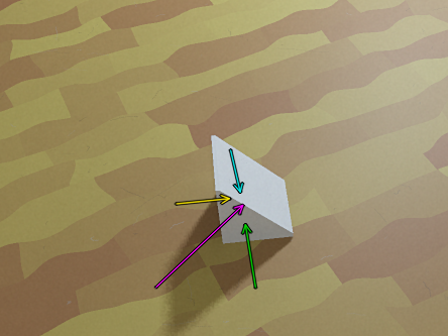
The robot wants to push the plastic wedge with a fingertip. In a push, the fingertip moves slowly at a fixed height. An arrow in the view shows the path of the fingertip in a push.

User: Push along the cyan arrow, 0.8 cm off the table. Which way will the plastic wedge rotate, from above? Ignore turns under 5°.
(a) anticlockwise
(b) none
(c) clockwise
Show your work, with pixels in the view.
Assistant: The push goes from [230, 150] to [240, 192].
In the view, it goes mostly down.
The center of mass is at [243, 196]. Projected to the push's height, it's at [244, 204].
The push's line passes through the center of mass.
Pushing down, through the center of mass, slides it with almost no turn.
Answer: b
